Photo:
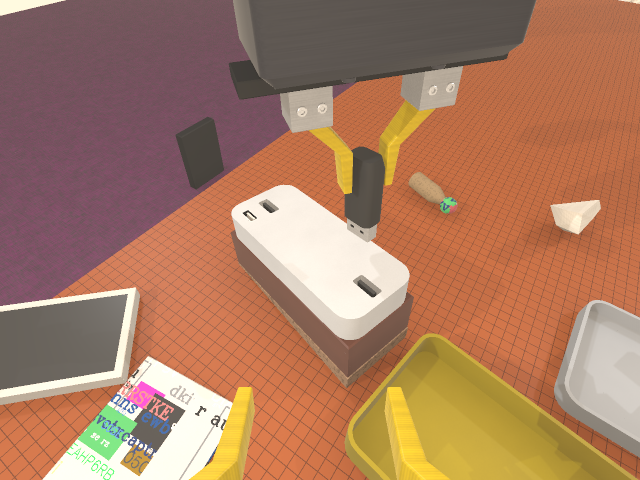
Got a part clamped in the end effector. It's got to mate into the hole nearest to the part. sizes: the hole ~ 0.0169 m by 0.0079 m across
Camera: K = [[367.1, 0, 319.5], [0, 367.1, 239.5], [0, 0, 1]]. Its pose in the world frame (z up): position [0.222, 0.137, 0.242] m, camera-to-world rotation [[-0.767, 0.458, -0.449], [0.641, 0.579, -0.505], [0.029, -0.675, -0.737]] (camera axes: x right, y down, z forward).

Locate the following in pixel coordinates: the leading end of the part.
(361, 232)

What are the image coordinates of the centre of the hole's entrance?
(366, 285)

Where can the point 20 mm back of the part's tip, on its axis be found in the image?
(362, 204)

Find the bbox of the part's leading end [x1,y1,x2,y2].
[346, 222, 376, 243]

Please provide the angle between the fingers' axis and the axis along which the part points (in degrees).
0

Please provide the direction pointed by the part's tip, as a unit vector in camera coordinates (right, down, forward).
[0.04, 0.73, 0.68]

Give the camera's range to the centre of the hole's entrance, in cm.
21.6 cm

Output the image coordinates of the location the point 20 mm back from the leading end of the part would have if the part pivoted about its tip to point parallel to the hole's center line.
(362, 204)

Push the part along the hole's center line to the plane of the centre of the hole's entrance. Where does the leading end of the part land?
(359, 264)

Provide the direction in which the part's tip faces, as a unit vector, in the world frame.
[0.00, 0.10, -1.00]

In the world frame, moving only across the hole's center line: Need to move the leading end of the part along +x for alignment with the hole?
Yes

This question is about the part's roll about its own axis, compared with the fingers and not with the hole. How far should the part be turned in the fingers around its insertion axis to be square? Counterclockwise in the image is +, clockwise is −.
-25°

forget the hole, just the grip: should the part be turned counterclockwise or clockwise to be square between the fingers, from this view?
clockwise

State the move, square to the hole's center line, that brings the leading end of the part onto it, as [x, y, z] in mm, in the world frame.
[8.5, 14.9, 1.5]

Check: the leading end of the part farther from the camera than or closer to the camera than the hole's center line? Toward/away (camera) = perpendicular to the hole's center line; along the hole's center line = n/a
Farther

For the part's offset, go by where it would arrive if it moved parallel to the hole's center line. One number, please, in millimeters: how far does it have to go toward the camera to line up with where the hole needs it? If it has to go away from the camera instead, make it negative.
+16.3 mm
